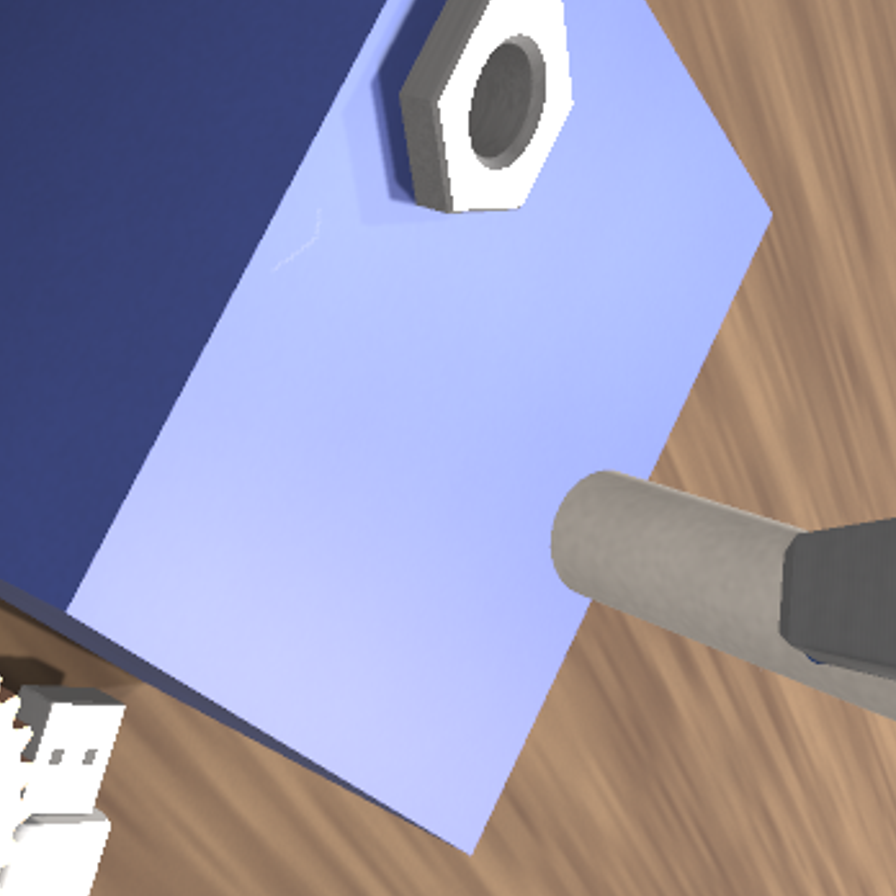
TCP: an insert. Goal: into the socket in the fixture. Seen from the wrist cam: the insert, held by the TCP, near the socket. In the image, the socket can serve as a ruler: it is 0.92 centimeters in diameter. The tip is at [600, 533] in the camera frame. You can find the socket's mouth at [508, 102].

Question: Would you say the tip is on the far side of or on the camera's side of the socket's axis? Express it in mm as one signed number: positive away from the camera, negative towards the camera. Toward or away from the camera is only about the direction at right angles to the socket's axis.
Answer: -8.5
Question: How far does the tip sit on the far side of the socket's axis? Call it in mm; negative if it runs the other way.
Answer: -8.5
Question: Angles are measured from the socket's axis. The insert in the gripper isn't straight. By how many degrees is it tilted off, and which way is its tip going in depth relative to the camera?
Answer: 19°, tip away from the camera
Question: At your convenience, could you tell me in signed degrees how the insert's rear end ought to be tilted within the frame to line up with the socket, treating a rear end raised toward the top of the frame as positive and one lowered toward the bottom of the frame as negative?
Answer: -3°
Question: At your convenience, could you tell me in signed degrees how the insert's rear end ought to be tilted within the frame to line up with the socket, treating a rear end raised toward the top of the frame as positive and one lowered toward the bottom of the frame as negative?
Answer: -3°
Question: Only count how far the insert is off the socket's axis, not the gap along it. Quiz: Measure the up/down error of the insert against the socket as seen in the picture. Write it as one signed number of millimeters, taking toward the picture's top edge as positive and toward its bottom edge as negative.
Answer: -27.9 mm
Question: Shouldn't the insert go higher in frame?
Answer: Yes
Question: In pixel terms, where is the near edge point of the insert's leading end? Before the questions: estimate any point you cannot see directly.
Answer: [552, 523]
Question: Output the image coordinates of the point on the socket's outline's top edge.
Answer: [525, 46]
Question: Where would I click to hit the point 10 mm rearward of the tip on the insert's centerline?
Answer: [713, 573]
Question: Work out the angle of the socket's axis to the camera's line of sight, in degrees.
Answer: 59 degrees
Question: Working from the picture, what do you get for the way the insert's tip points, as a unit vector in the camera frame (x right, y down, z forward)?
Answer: [-0.44, -0.12, 0.89]
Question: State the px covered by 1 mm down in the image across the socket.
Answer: 13.0
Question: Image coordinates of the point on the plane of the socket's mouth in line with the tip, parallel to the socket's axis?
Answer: [344, 436]
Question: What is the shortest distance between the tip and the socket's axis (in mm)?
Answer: 29.2 mm
